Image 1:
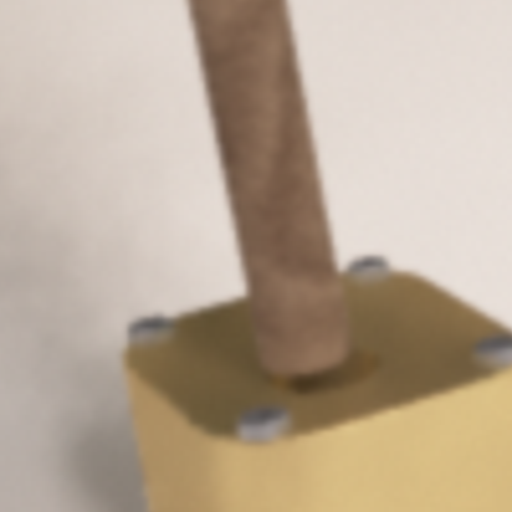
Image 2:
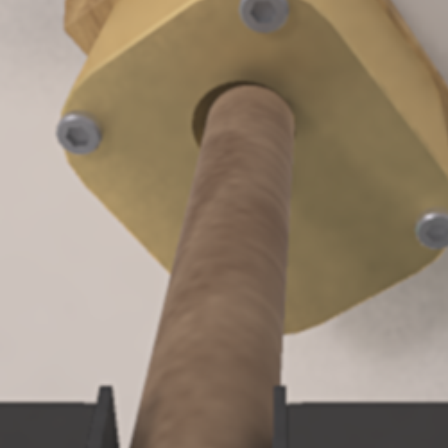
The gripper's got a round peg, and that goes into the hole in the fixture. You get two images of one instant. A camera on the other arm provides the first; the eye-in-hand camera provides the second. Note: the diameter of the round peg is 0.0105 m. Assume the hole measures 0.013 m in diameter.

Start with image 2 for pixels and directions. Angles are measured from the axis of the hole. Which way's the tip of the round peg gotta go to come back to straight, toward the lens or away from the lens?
Toward
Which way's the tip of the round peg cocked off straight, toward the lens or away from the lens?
Away
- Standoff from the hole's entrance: 3 mm
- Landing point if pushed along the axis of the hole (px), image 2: (252, 114)
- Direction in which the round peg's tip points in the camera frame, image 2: [0.03, -0.43, 0.90]
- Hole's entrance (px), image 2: (243, 127)
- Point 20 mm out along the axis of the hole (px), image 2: (227, 219)
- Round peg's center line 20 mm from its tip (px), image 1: (275, 193)
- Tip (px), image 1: (307, 354)
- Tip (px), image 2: (251, 125)
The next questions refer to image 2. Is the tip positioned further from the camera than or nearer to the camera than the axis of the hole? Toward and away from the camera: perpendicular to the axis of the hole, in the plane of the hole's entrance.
Nearer
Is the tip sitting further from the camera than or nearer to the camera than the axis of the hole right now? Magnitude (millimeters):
Nearer, 2 mm
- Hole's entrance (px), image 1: (324, 370)
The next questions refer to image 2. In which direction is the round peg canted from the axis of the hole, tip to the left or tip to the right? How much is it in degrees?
0°
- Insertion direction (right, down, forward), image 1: [0.09, 0.95, 0.30]
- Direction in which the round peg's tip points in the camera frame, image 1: [0.11, 0.93, 0.36]
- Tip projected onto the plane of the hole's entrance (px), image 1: (310, 377)
